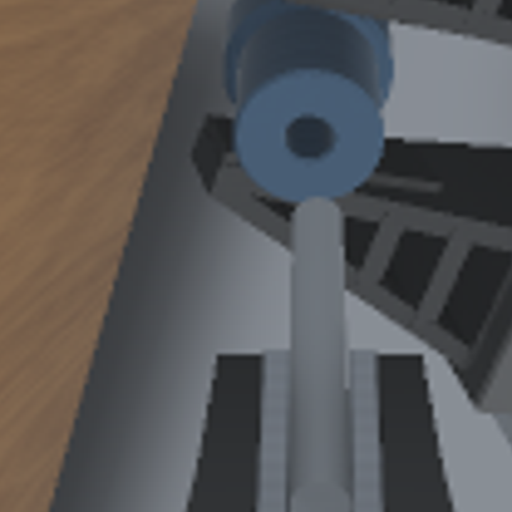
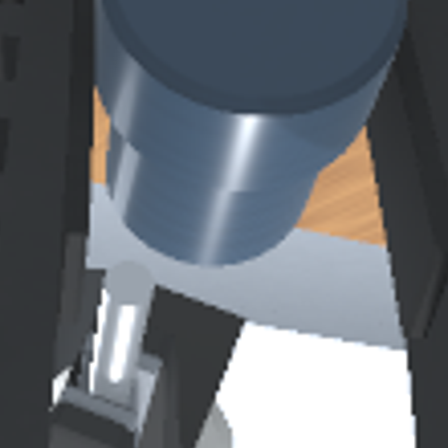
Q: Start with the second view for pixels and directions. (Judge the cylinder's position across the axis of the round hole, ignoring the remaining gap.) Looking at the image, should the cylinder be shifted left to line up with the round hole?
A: No
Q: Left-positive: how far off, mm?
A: 4.0 mm
